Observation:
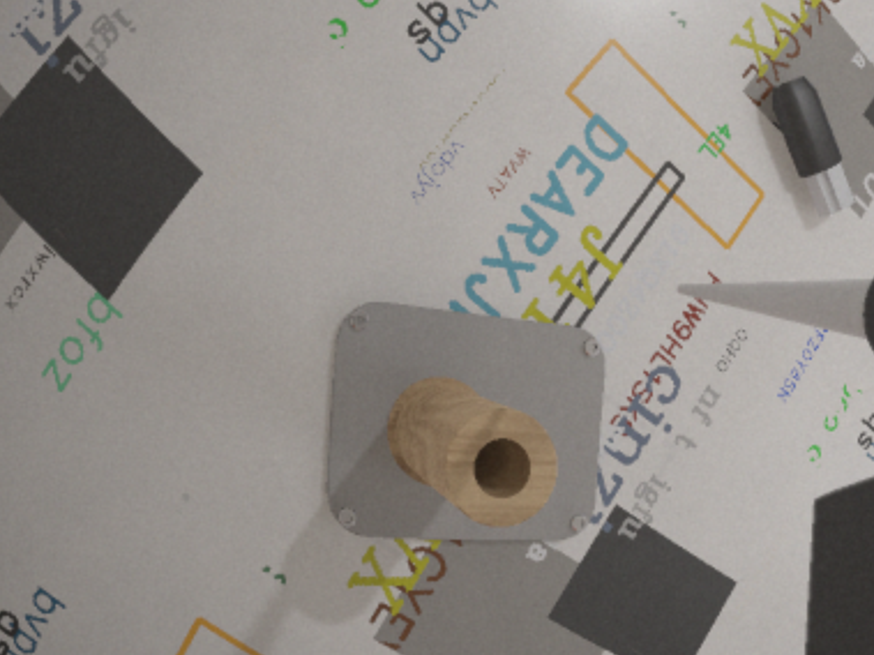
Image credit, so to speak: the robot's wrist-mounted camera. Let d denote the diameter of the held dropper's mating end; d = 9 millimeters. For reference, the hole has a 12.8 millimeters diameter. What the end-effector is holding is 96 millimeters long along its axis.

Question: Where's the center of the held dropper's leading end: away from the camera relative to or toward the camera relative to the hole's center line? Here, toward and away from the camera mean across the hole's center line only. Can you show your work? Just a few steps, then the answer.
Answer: Tip at (681, 289), hole at (502, 468)
Gap along the axis ≈ 38.5 mm
Pushed straight in, it lands at (596, 290)
Its miss has a component of 56.5 px away from the camera
Scale that way ≈ 4.35 px/mm
Offset = 56.5 / 4.35 = 13.0 mm
Answer: away
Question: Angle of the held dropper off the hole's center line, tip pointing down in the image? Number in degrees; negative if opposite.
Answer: -3
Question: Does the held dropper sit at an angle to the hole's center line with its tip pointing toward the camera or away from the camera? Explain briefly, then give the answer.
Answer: If it were straight, the held dropper would be seen about 29° from end-on
It's seen about 31° from end-on
Its back end leans 31 - 29 = 2° away from the camera, so its tip points toward the camera
Answer: toward
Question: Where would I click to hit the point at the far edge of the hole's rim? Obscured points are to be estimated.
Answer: (530, 473)
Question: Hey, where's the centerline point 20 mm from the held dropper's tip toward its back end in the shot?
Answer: (745, 295)
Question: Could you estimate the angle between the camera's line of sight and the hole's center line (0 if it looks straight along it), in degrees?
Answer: 20
